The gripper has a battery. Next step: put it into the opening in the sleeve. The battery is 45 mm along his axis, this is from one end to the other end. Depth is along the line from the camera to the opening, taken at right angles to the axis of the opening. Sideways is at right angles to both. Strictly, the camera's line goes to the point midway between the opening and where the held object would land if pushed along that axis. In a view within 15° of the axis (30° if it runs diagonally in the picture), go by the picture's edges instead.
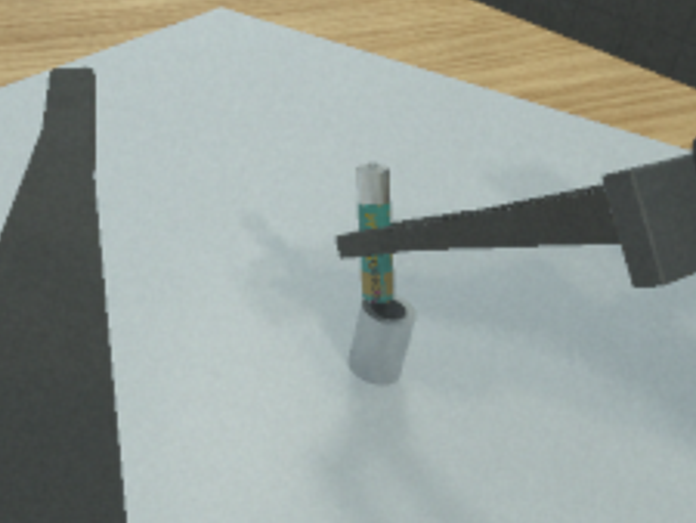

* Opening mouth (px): (388, 308)
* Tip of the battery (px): (378, 296)
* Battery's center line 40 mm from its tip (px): (372, 179)
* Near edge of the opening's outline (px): (386, 318)
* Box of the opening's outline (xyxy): [370, 297, 407, 320]
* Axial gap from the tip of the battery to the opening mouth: 3.3 mm
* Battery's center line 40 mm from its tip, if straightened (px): (403, 193)
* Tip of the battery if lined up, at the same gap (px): (390, 300)
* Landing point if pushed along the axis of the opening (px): (376, 304)
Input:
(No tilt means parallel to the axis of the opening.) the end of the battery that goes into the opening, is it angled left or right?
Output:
right
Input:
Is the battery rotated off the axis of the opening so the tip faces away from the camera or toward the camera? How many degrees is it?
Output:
Toward, 13°
